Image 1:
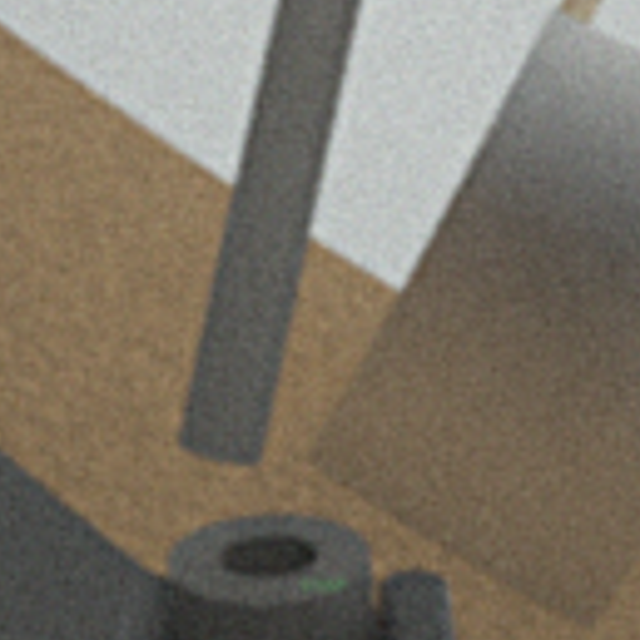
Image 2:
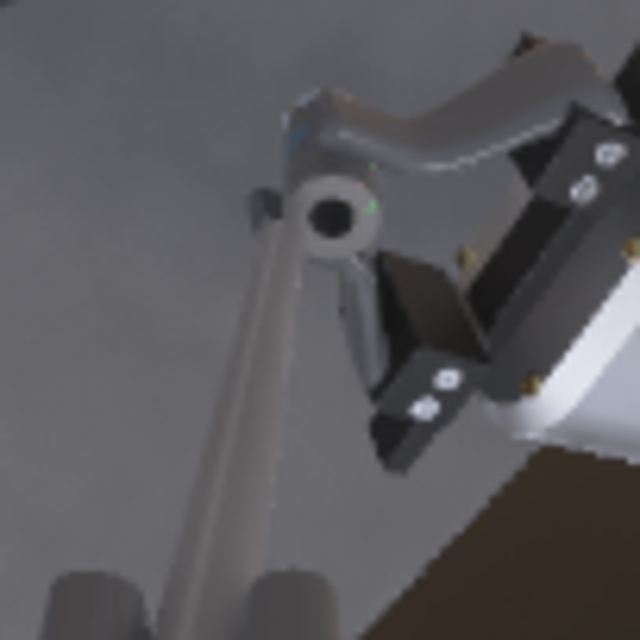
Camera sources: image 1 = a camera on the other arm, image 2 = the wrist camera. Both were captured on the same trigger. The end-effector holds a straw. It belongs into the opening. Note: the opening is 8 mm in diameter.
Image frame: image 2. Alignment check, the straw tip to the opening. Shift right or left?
right

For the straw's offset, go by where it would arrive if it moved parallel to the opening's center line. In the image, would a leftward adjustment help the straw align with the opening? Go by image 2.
No

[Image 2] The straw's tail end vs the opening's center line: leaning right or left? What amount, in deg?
2° left

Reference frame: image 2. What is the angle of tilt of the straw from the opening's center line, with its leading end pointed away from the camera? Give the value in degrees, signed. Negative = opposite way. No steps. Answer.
18

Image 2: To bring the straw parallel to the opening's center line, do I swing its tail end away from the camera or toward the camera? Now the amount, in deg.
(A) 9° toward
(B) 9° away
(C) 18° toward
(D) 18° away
D
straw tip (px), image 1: [219, 452]
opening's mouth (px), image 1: [269, 555]
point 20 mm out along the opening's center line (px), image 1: [248, 325]
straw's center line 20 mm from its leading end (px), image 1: [267, 229]
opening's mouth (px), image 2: [331, 218]
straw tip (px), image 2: [283, 239]
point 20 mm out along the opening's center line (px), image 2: [336, 281]
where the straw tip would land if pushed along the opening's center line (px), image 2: [283, 220]
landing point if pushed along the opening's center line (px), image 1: [226, 519]

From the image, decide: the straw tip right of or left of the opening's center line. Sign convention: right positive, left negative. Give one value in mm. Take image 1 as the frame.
-3

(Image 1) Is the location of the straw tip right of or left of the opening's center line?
left
